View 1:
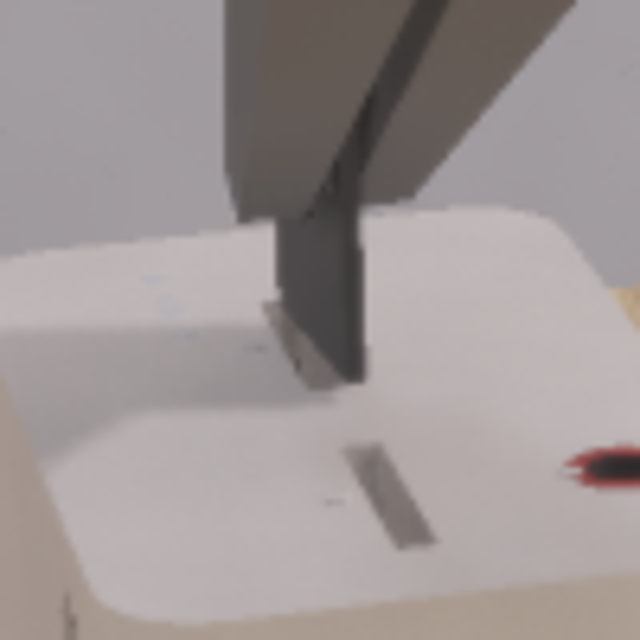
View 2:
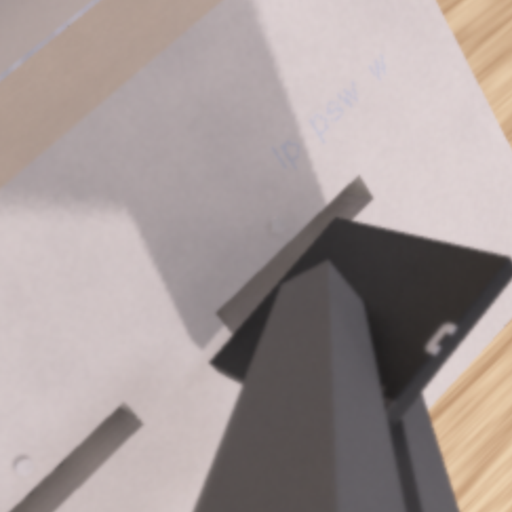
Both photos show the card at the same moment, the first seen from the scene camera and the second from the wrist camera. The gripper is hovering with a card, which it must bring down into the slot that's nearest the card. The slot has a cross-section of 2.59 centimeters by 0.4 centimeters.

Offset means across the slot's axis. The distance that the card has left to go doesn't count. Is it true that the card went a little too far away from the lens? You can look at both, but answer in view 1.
No
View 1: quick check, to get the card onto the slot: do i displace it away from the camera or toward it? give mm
away from the camera, 5.6 mm
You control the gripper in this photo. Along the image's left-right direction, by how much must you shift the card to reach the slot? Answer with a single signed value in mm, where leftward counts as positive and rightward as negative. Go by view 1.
+1.9 mm
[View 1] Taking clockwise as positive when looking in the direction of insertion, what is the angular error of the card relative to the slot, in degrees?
-5°
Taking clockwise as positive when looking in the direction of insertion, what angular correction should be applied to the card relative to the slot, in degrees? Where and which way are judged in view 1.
5°
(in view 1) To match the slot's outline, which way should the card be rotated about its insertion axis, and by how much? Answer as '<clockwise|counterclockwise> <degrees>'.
clockwise 5
